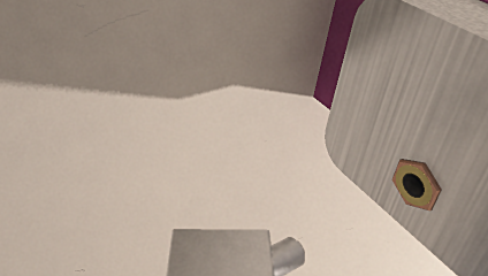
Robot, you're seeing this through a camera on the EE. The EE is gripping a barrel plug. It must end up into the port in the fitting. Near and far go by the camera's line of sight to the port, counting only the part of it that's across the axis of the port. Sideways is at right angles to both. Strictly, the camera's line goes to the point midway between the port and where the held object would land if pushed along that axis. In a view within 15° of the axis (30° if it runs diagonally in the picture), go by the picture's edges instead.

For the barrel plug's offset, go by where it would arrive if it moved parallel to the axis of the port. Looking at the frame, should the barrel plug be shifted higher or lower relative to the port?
Higher
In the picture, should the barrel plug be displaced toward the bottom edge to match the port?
No
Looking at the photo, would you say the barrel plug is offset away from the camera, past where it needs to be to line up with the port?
No
